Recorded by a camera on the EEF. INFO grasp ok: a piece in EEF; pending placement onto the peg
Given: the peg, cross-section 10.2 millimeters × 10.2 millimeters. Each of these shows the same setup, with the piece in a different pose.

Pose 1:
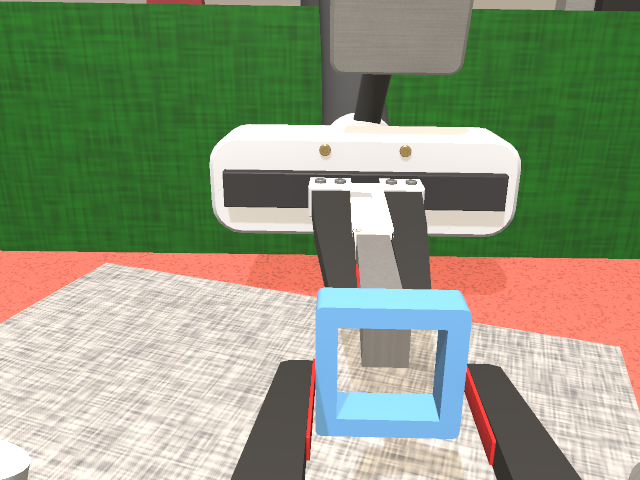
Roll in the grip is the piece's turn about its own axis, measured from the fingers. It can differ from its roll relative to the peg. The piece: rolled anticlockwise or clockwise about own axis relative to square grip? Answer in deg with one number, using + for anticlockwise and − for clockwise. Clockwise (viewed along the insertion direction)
0
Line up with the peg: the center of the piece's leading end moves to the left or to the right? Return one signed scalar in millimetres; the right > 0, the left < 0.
0.0
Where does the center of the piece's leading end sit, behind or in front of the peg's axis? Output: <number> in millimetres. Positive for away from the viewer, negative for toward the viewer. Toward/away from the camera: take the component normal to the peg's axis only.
0.0
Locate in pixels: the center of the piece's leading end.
(386, 351)
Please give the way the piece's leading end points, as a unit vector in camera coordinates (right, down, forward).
[0.02, -0.34, 0.94]

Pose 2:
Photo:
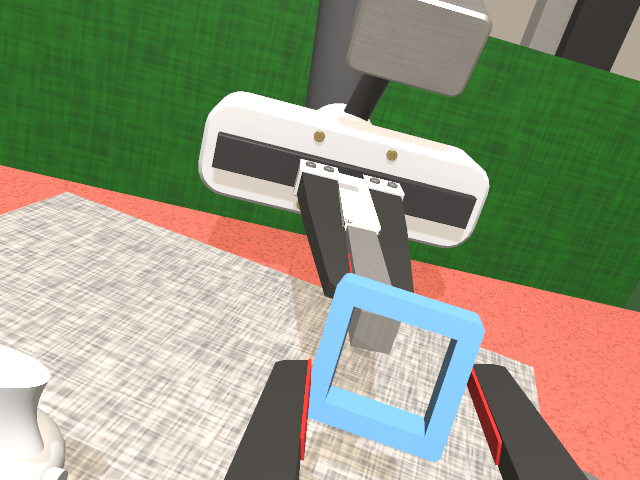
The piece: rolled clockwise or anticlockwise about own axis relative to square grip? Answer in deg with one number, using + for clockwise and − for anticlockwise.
15
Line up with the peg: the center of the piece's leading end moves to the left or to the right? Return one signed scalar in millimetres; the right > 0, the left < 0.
-2.4
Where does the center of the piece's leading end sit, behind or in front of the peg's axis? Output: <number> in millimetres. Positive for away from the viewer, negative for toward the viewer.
-4.8
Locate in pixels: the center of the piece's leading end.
(391, 356)
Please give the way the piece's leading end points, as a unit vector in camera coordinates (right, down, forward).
[0.16, -0.12, 0.98]

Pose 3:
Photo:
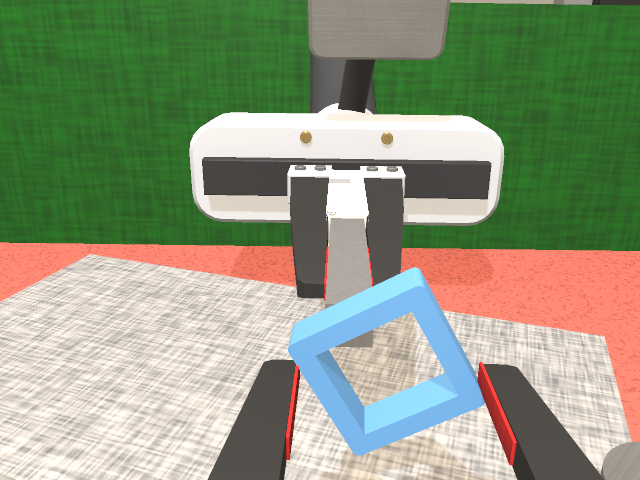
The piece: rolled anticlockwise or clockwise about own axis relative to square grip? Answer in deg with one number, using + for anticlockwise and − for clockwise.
29
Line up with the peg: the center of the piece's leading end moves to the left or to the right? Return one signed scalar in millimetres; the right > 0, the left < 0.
-7.1
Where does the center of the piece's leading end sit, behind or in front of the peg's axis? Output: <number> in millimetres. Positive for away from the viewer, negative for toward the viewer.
6.3
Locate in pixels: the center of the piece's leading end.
(385, 351)
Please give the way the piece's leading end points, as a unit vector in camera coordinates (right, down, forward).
[0.05, -0.34, 0.94]

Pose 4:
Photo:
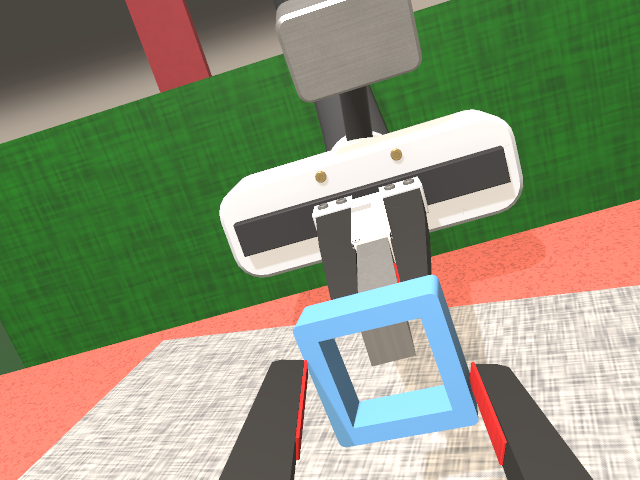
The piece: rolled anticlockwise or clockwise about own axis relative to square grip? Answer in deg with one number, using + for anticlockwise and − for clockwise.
21
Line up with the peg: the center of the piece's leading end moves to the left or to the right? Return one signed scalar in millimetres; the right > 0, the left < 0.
0.0
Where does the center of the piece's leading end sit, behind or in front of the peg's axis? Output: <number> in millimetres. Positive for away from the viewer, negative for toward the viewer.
0.0
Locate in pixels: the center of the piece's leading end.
(389, 351)
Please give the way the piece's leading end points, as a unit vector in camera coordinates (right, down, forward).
[0.19, -0.34, 0.92]

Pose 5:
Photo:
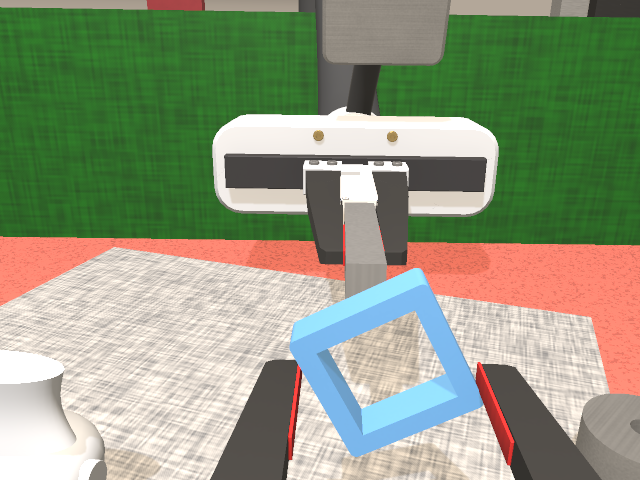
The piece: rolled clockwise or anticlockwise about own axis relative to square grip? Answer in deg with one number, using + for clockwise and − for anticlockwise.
-27
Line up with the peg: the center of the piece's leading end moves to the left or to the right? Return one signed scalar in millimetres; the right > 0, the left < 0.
-2.3
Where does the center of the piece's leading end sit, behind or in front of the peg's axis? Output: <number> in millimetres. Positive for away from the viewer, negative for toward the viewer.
5.7
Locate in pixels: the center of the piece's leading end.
(384, 352)
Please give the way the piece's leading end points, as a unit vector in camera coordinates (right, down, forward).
[0.02, -0.31, 0.95]
